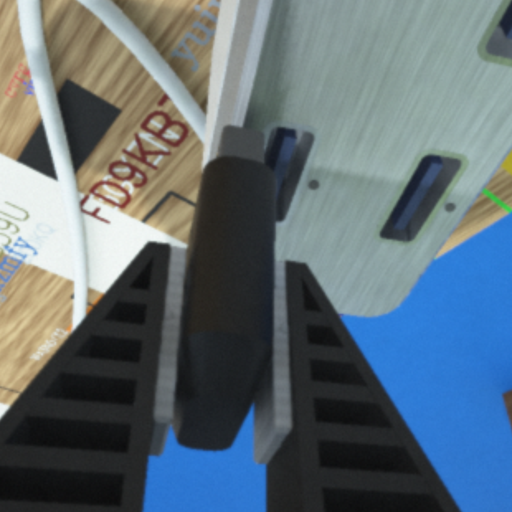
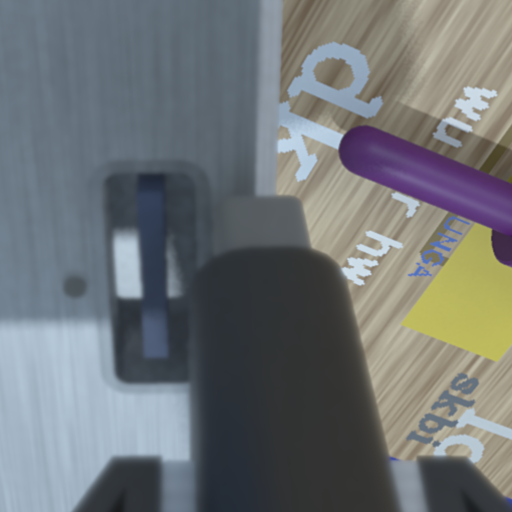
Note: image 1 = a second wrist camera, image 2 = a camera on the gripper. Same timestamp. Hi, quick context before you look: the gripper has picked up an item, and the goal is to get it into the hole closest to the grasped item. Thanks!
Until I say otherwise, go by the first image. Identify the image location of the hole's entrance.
(278, 178)
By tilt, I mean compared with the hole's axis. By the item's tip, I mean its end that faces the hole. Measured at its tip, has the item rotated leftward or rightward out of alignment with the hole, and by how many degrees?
Rightward, 1.7°
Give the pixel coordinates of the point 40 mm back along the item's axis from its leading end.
(215, 380)
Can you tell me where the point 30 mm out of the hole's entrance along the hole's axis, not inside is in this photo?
(282, 316)
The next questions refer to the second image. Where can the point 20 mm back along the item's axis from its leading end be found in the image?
(277, 482)
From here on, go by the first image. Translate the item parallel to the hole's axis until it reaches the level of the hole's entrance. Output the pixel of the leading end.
(232, 168)
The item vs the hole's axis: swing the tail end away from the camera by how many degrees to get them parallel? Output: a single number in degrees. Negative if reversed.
0.3
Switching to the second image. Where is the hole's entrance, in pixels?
(152, 285)
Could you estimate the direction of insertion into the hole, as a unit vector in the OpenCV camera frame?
[-0.01, -0.57, 0.82]
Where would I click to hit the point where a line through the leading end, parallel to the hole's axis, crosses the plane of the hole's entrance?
(253, 288)
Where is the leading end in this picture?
(254, 304)
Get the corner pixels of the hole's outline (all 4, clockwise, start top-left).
(100, 172), (196, 171), (198, 383), (114, 384)
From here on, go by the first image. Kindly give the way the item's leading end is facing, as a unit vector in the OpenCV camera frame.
[0.02, -0.79, 0.61]
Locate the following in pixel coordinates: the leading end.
(232, 176)
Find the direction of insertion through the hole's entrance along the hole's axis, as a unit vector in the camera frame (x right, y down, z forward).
[0.00, -0.79, 0.61]
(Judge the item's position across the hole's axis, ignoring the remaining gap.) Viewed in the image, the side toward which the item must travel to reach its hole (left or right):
Right
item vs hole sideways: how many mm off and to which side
8.2 mm, left
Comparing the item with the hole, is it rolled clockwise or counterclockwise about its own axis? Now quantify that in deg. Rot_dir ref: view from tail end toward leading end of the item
clockwise, 0.7°
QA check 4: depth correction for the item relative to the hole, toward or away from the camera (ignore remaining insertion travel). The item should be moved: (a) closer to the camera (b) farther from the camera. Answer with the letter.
b
